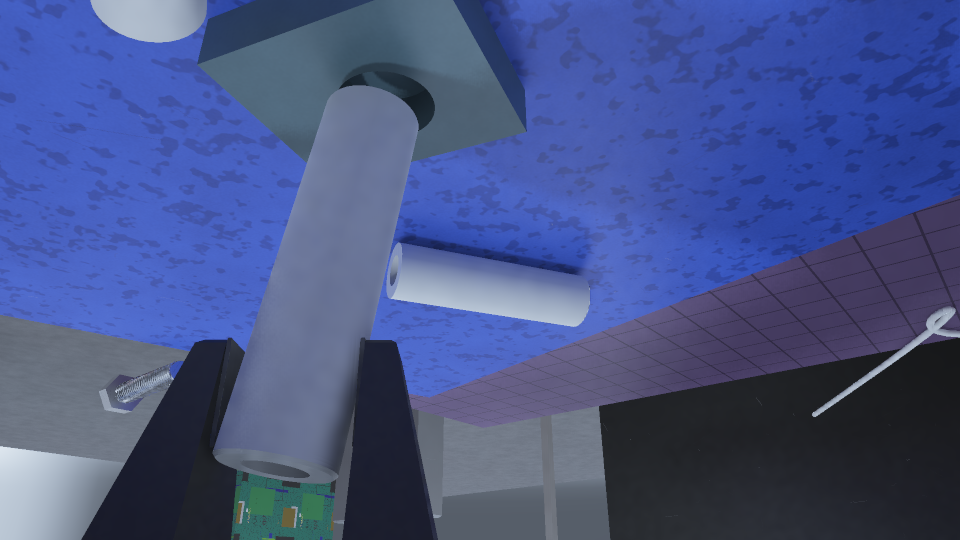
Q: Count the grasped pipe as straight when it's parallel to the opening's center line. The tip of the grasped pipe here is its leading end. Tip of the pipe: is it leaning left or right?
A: Right.
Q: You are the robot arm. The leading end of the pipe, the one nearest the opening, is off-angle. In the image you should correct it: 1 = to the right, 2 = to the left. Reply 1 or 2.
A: 2
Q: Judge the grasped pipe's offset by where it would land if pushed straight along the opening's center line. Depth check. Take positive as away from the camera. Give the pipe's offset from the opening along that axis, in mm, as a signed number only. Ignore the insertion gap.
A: -4.3
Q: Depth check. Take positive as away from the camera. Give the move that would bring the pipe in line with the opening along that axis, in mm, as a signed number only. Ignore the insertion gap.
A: +4.3
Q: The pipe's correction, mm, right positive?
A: 2.6 mm
